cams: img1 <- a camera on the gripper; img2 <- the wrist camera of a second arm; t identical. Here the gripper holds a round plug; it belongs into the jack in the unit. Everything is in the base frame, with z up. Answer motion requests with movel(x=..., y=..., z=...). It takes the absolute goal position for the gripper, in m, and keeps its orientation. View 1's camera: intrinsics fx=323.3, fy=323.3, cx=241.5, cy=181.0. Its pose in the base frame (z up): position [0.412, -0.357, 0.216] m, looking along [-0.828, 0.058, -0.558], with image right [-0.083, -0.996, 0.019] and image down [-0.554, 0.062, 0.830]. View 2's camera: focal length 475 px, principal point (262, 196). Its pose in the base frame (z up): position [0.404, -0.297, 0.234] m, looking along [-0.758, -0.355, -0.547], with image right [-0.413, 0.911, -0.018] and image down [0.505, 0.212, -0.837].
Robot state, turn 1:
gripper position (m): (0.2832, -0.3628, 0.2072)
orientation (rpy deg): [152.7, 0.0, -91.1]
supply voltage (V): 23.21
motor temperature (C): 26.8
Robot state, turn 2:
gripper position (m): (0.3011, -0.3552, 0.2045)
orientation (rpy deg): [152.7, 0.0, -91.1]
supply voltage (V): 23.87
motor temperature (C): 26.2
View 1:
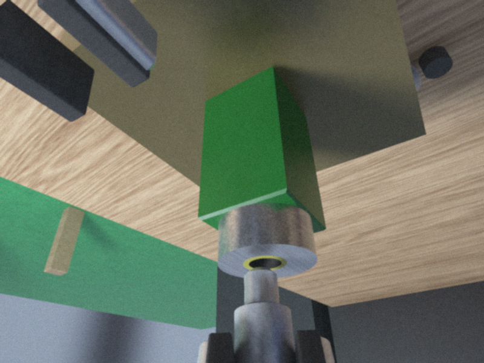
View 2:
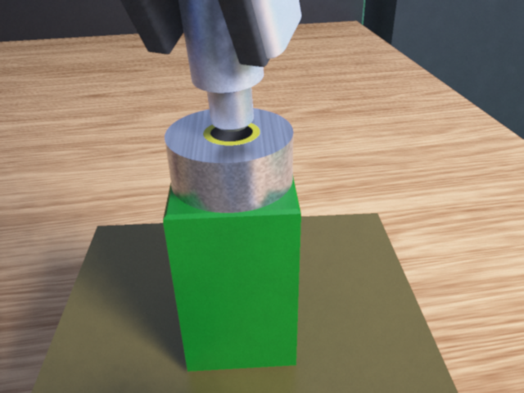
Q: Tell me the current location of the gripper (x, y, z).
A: (0.3011, -0.3552, 0.2045)
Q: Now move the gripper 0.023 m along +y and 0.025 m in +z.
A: movel(x=0.3011, y=-0.3322, z=0.2295)
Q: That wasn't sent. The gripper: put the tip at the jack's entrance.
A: movel(x=0.2988, y=-0.3570, z=0.2007)
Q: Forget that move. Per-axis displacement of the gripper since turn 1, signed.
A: (0.0179, 0.0076, -0.0027)
